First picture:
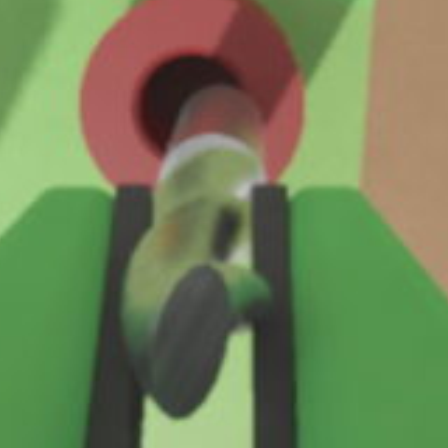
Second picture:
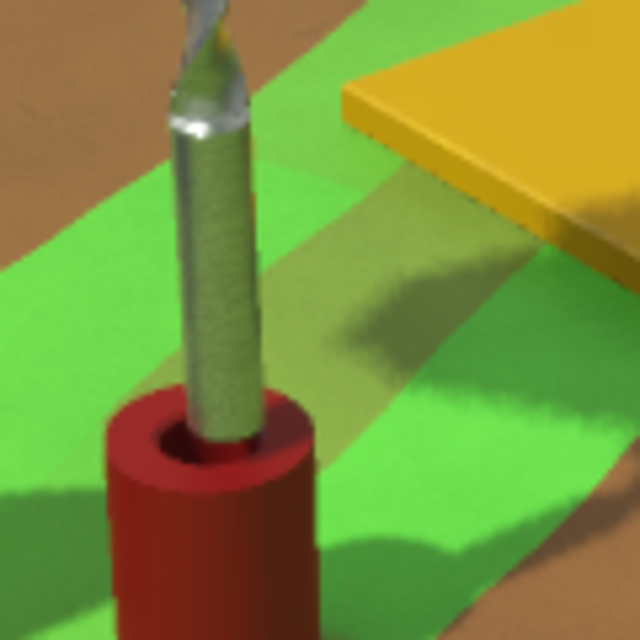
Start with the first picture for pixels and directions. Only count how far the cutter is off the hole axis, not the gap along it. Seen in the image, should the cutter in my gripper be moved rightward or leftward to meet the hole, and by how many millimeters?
Leftward, 2 mm
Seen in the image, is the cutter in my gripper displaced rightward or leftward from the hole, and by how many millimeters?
Rightward, 2 mm
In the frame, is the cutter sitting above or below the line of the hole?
Below
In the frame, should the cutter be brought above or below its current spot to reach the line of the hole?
Above
